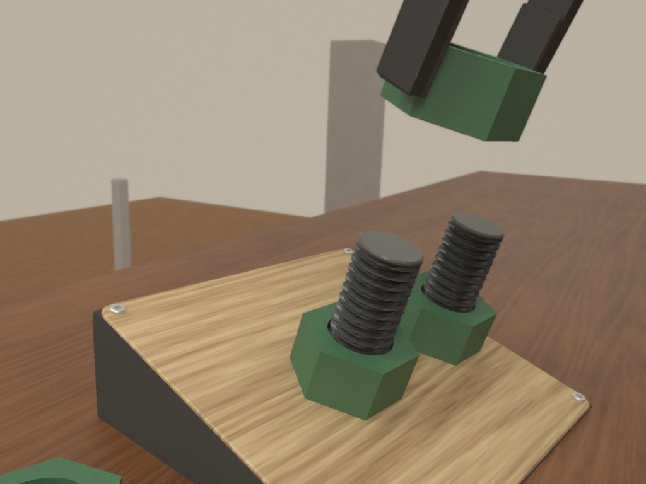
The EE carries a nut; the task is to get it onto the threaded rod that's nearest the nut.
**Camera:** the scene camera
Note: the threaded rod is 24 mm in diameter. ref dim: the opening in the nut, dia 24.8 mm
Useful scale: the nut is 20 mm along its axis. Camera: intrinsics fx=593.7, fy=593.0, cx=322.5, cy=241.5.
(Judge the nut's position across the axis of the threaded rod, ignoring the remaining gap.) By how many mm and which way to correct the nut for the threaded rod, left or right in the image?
3.5 mm left
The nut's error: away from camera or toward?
Away from the camera.
